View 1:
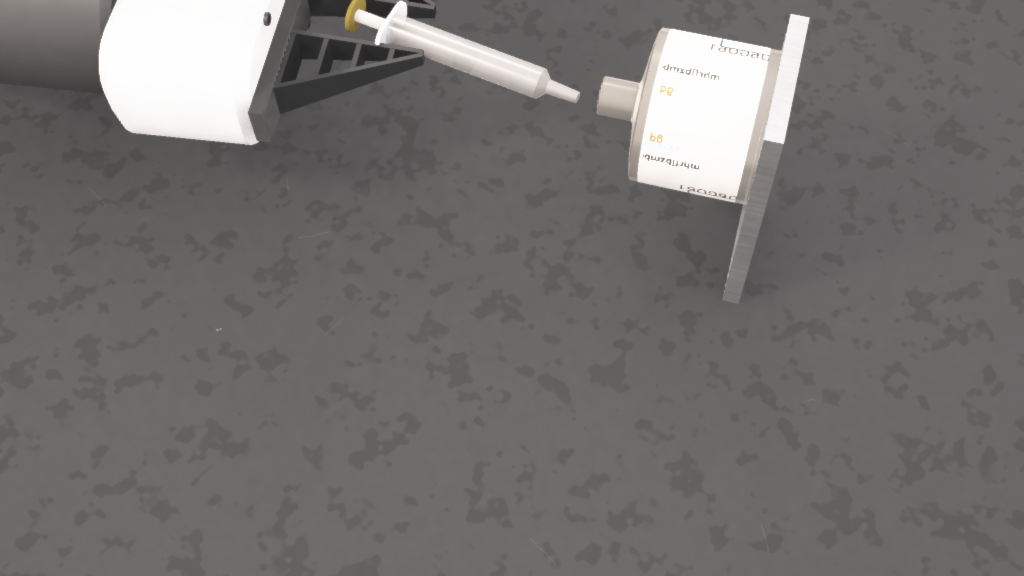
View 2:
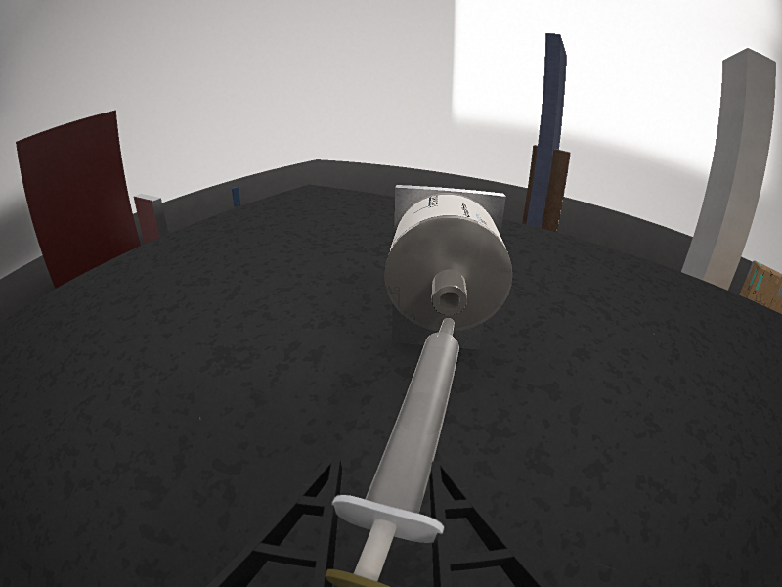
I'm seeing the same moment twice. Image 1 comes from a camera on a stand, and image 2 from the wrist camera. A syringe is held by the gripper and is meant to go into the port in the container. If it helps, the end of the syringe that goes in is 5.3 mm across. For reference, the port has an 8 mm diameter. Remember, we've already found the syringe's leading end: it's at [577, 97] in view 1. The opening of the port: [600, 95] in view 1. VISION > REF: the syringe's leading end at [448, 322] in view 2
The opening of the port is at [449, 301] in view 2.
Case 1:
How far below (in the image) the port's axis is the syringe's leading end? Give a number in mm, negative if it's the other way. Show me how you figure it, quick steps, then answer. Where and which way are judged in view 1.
Tip at [577, 97], port at [600, 95]
Gap along the axis ≈ 8.2 mm
Pushed straight in, it lands at [600, 102]
Its miss has a component of 7.1 px toward the bottom of the picture
Scale that way ≈ 2.84 px/mm
Offset = 7.1 / 2.84 = 2.5 mm
=> 2.5
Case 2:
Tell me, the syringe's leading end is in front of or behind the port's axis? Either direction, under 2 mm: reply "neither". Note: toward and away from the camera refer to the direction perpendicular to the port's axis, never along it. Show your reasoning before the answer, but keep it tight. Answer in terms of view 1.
View 1: tip at [577, 97], port at [600, 95]
View 2: tip at [448, 322], port at [449, 301]
Let g be the gap along the axis, d the offset away from view 1's camera, and s the offset downward in view 1
s ≈ 2.5 mm
In view 1 it looks 7.9 mm out along the axis: 0.99 g - 0.11 d = 7.9
In view 2 it looks -0.7 mm across the axis (right is positive): -0.74 d + 0.67 s = -0.7
Solving: g = 8.3 mm, d = 3.2 mm
=> behind
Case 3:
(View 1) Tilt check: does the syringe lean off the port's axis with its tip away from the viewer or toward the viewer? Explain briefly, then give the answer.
Tip at [577, 97]
50 mm back along its center line: [452, 50]
If it were straight, that would be at [444, 70]
The difference has a component of 2.4 px away from the viewer
At about 0.62 px/mm, that's 2.4 / 0.62 = 3.9 mm
Its back end leans asin(3.9 / 50) = 4° that way, so its tip points toward the viewer
=> toward
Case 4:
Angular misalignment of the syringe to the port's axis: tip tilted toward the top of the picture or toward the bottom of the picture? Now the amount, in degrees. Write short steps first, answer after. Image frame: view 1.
Tip at [577, 97]
50 mm back along its center line: [452, 50]
If it were straight, that would be at [444, 70]
The difference has a component of 20.6 px toward the top of the picture
At about 2.77 px/mm, that's 20.6 / 2.77 = 7.4 mm
Its back end leans asin(7.4 / 50) = 9° that way, so its tip points toward the bottom of the picture
=> 9° down
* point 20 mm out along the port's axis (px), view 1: [546, 83]
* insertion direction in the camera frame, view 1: [0.96, 0.22, -0.15]
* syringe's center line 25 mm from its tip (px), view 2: [436, 366]
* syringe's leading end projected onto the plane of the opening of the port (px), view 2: [448, 310]
